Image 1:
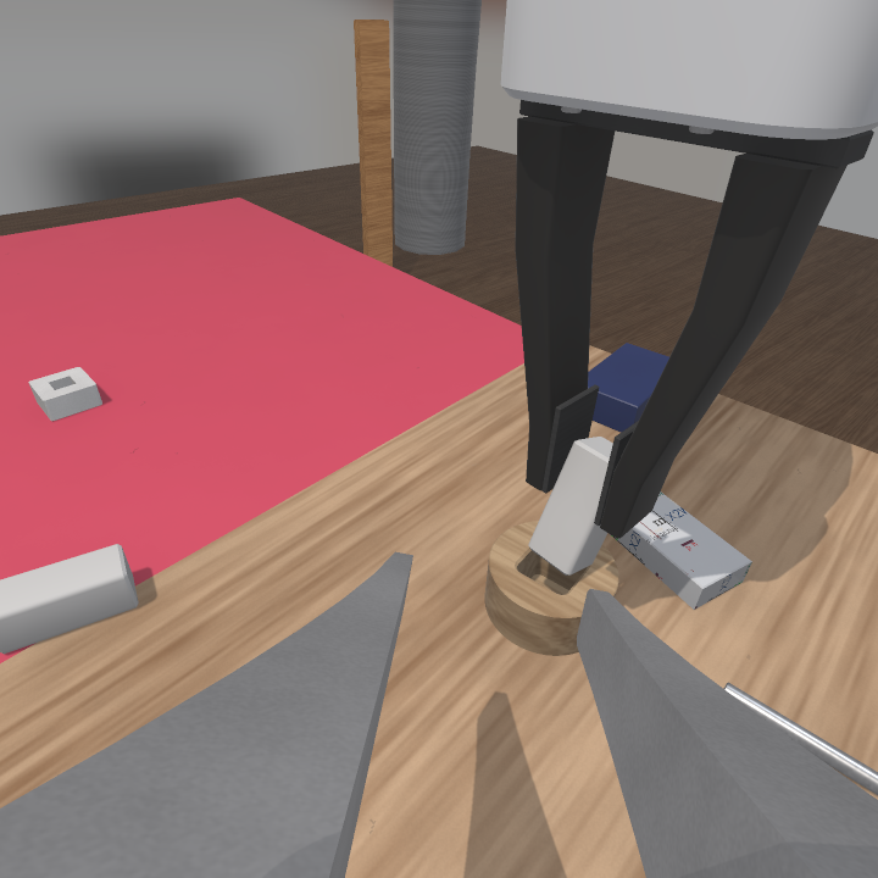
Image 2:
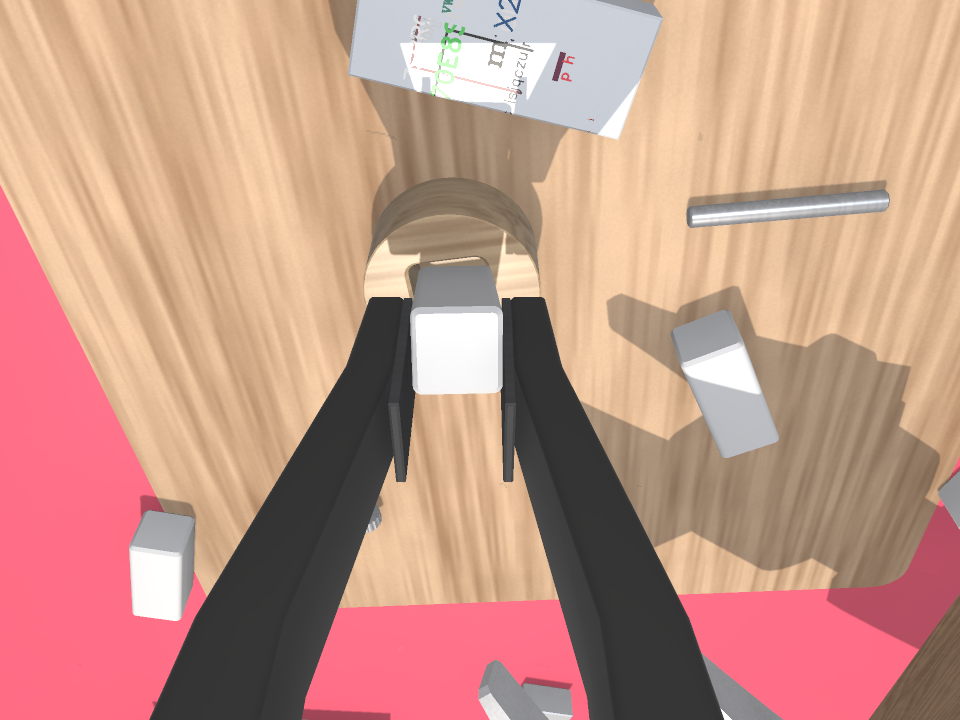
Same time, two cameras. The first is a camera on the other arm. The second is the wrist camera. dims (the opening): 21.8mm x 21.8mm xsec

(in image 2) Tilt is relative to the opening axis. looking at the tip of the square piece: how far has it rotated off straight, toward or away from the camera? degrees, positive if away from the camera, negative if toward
+20.6°

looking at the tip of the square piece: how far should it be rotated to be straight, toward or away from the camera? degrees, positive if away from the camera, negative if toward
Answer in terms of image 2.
-20.6°

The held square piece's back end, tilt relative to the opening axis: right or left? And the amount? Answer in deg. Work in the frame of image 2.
right, 1.0 deg

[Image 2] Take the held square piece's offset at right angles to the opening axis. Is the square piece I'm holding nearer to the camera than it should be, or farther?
It's nearer than it should be.

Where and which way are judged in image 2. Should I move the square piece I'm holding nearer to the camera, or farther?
I should move it farther.

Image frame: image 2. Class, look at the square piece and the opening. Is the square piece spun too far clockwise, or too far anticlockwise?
clockwise
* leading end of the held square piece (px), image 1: [559, 556]
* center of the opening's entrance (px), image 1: [553, 564]
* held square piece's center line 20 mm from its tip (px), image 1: [579, 513]
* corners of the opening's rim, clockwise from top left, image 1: [542, 536], [591, 561], [564, 595], [514, 567]
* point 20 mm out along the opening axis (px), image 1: [560, 527]
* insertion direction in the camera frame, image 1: [-0.03, 0.81, 0.58]
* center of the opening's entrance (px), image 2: [451, 295]
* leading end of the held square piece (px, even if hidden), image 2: [455, 301]
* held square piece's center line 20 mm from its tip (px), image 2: [456, 319]
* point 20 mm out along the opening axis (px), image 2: [449, 337]
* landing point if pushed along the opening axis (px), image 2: [456, 291]
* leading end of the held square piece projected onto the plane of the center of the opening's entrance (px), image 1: [557, 564]

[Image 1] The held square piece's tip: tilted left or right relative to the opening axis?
left
